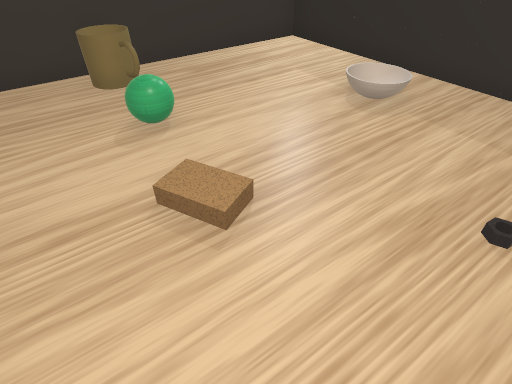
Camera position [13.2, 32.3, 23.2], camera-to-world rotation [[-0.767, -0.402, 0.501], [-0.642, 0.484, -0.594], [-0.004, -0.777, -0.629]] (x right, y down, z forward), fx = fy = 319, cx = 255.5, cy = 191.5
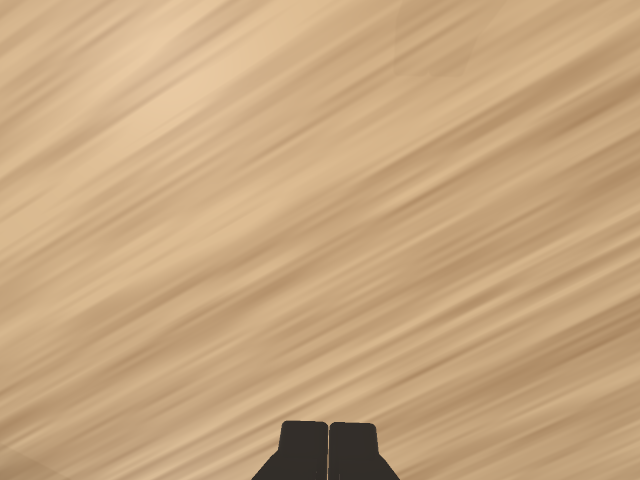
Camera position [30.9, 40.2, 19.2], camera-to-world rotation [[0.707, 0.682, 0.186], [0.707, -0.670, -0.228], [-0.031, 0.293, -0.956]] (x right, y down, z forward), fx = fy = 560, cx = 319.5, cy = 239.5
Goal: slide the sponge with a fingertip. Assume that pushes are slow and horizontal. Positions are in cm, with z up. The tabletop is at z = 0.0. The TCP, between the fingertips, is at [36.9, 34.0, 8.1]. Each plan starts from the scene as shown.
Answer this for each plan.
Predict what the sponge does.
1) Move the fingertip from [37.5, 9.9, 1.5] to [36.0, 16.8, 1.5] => It slides, and turns counterclockwise by about 40° (seen from above).
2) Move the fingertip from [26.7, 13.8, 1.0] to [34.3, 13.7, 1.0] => It slides, and turns counterclockwise by about 20° (seen from above).
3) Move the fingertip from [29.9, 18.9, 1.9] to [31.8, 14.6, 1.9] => It slides, and turns counterclockwise by about 30° (seen from above).
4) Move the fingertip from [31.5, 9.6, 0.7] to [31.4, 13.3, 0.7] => It slides, and turns clockwise by about 30° (seen from above).
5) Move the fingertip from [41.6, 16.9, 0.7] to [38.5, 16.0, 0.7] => It slides along with almost no turn.
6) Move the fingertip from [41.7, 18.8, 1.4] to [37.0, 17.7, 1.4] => It slides, and turns counterclockwise by about 20° (seen from above).
